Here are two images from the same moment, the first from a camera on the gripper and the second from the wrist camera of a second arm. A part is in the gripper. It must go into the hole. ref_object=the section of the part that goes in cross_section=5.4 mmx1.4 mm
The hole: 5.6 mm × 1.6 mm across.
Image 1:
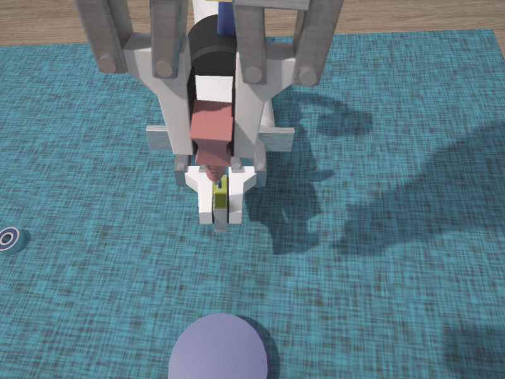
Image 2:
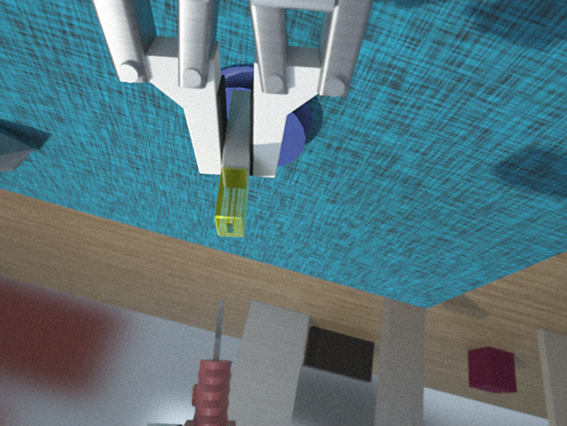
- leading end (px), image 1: [216, 179]
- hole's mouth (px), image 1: [219, 184]
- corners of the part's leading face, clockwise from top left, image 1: [215, 174], [218, 174], [217, 185], [214, 185]
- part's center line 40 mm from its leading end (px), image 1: [213, 134]
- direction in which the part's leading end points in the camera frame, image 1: [-0.07, 0.36, 0.93]
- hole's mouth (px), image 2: [229, 228]
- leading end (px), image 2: [221, 300]
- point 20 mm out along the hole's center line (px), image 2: [222, 299]
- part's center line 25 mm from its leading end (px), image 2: [212, 402]
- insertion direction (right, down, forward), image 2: [0.03, -0.87, 0.50]
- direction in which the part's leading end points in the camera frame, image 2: [0.04, -0.94, 0.34]
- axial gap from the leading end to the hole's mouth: 17.5 mm
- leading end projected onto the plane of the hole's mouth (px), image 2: [228, 241]
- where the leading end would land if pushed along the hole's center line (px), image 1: [217, 198]

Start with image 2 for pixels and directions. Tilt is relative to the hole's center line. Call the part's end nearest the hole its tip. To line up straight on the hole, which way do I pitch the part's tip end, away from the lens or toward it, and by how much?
Away from the lens, 10°

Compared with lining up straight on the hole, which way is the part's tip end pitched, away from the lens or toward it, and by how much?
Toward the lens, 10°

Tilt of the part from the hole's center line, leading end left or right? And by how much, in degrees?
left, 1°

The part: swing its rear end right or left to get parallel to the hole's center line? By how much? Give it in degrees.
left, 1°

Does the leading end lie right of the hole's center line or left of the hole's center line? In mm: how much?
left, 0.1 mm

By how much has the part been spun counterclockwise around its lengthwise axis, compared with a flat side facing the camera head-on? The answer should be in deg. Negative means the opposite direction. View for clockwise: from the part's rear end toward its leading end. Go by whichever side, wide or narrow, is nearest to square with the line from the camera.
2

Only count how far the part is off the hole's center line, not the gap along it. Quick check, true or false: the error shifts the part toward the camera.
False

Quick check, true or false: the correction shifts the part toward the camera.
True

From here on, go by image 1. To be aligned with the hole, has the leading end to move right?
yes

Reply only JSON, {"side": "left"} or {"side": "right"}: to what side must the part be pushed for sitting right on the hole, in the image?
{"side": "right"}
